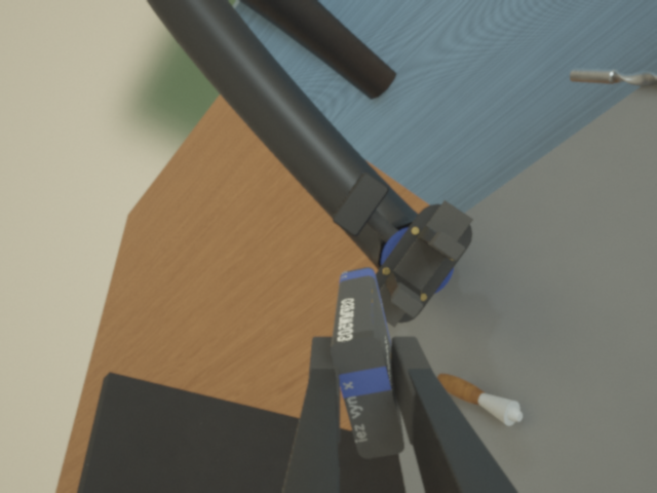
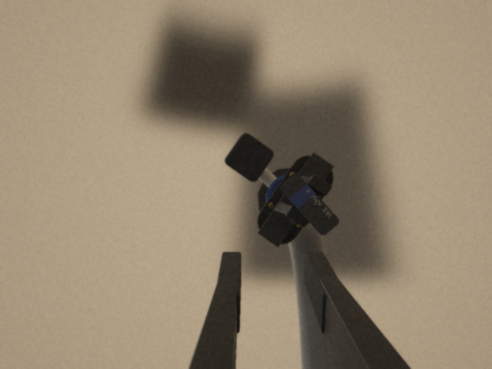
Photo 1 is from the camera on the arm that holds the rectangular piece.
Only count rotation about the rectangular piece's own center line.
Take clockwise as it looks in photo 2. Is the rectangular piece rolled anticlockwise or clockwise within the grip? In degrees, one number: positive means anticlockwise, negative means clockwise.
-14.0

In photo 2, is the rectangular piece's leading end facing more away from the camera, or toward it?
toward
